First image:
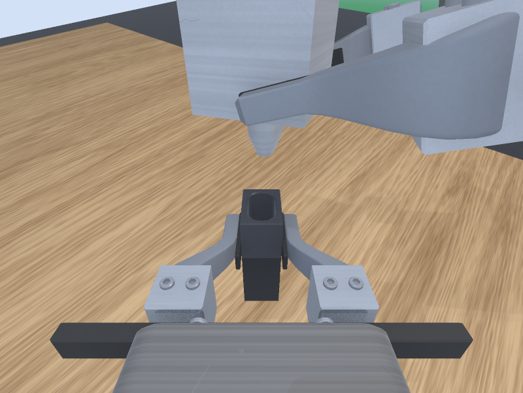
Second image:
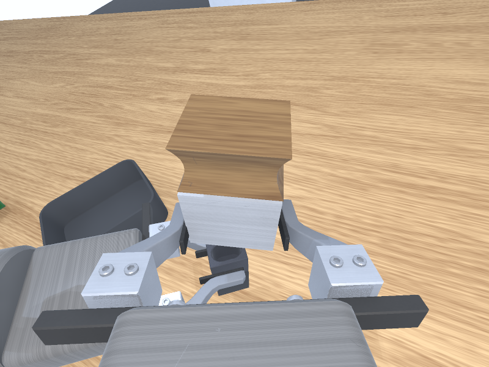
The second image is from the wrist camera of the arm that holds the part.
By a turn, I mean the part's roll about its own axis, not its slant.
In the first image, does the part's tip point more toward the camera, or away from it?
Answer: away

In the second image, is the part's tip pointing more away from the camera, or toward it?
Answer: away

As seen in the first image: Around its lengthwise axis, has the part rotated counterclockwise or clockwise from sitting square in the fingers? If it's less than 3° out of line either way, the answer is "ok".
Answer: clockwise

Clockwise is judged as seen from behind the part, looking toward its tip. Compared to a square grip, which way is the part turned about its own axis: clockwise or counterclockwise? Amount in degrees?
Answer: clockwise, 8°
